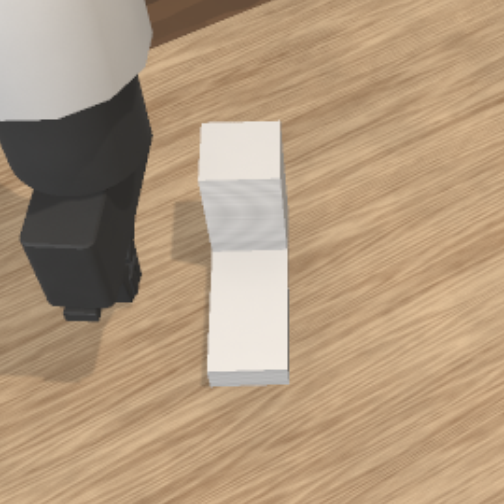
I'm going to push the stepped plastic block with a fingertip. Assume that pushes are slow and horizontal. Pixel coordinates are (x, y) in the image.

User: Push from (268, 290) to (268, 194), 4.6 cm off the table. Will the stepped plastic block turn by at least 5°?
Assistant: Yes.
